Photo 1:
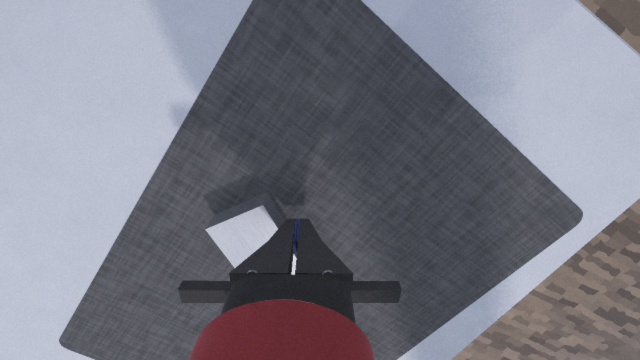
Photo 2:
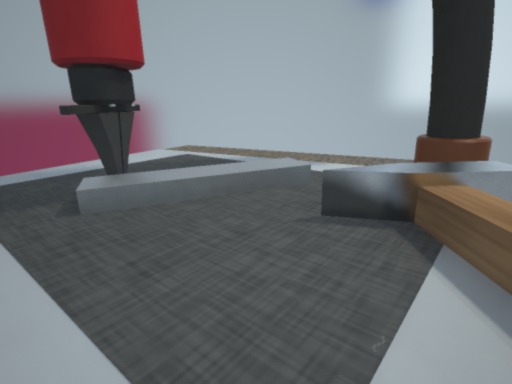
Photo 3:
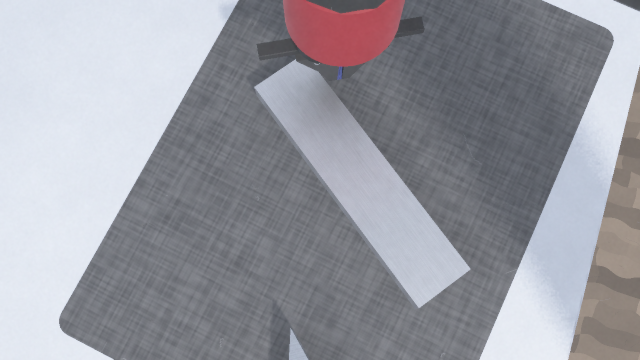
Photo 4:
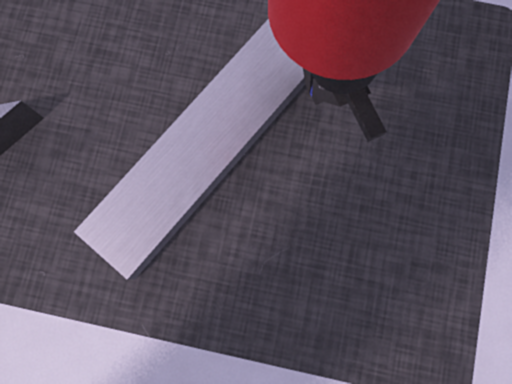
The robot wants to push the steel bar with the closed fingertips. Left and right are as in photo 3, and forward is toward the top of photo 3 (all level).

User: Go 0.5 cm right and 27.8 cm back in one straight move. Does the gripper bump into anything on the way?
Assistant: Yes.
